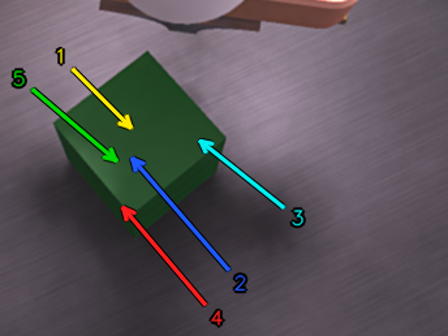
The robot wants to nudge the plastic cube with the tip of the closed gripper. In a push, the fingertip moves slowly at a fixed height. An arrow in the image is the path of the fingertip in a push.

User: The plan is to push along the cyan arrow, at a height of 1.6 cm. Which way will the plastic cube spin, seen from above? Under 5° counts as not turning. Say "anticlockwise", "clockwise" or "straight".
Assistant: anticlockwise
